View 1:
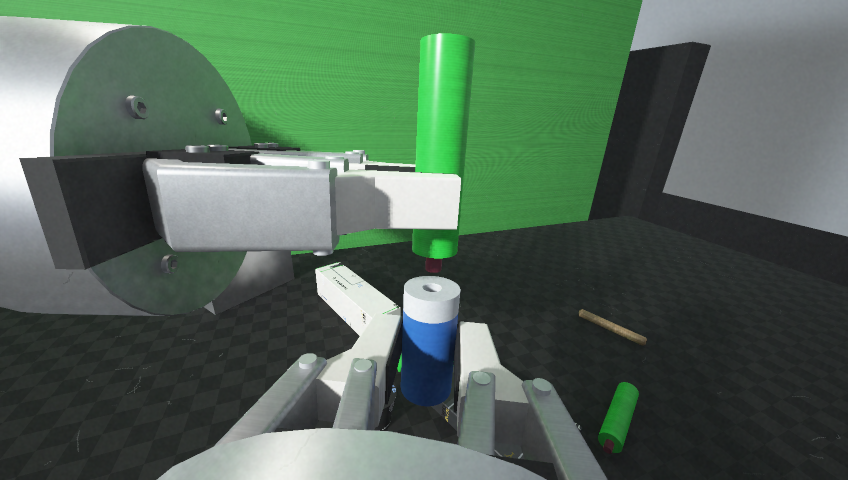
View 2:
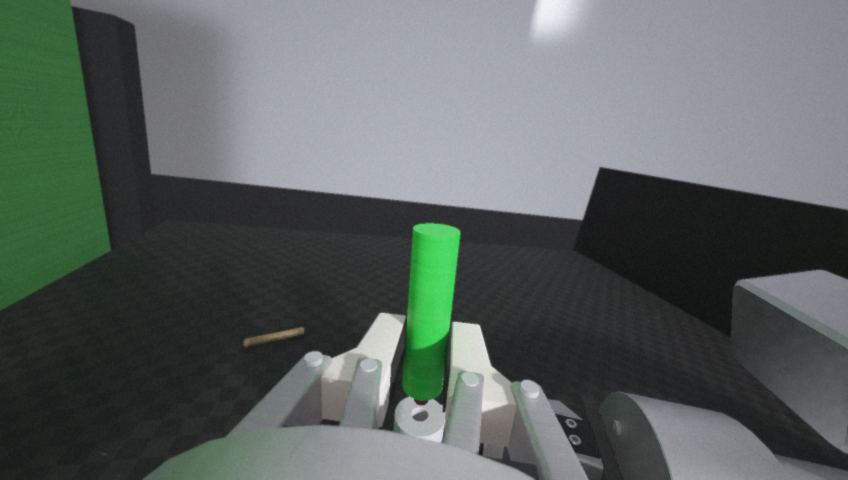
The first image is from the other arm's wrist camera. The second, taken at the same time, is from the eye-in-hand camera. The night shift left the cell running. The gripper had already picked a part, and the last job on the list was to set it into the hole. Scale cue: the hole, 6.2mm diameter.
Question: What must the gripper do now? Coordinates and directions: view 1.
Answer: It's lined up and straight, so slide it straight in.

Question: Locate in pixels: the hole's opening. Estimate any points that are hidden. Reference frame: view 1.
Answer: (432, 287)

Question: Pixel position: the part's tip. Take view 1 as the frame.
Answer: (433, 269)

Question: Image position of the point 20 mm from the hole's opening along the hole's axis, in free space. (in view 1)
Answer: (435, 231)

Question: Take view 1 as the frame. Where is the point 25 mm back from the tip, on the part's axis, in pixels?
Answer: (438, 195)

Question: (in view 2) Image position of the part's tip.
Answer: (421, 400)

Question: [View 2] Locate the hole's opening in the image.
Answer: (419, 414)

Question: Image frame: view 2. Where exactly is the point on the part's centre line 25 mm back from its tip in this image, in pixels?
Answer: (426, 343)

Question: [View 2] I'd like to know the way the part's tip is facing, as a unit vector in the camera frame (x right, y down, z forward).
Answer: [-0.08, 0.95, 0.29]

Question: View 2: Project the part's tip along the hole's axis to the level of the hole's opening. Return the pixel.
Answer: (419, 414)

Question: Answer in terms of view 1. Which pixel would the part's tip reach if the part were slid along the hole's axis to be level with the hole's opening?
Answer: (432, 287)
